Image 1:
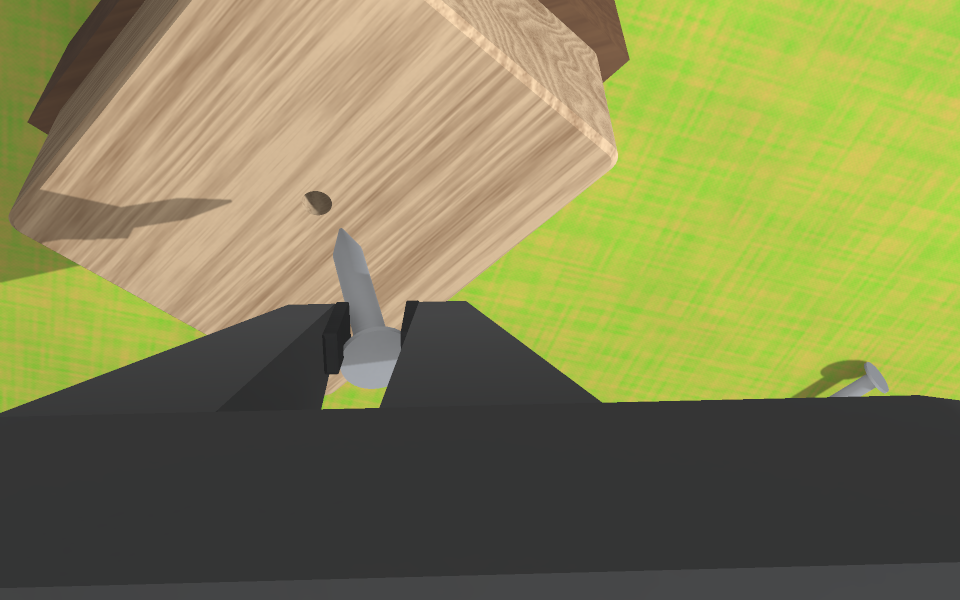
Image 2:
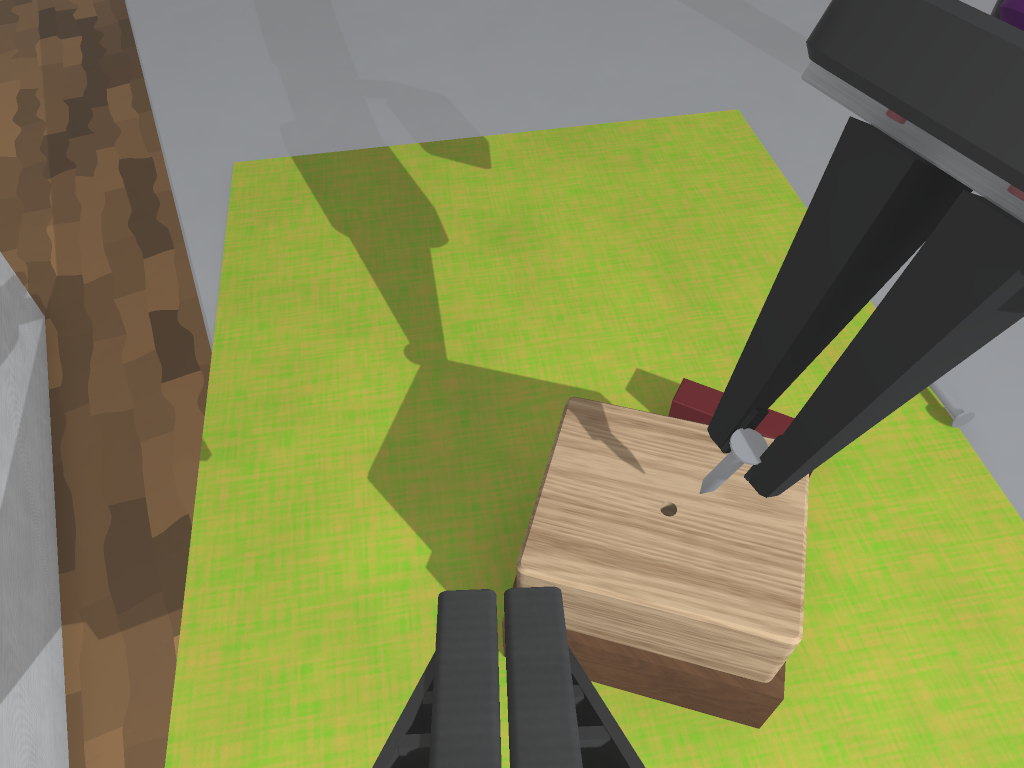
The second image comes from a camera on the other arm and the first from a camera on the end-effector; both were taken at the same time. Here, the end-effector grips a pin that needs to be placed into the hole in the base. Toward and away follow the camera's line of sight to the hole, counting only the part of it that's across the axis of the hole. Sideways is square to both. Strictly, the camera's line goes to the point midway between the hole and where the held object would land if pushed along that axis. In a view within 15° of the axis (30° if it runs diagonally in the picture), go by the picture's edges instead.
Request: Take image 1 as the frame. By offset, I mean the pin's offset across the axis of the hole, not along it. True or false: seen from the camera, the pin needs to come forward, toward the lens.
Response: False

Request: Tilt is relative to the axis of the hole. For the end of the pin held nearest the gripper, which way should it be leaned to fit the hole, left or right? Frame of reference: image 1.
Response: left

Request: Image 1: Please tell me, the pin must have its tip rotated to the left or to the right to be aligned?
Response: To the right.

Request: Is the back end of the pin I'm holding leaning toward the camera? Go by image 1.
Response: Yes.

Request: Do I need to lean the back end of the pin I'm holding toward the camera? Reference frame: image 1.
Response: No.

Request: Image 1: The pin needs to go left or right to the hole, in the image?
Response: Left

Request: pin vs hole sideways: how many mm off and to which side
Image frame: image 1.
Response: 5.2 mm, right

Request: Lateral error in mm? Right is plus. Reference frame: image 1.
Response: 5.2 mm
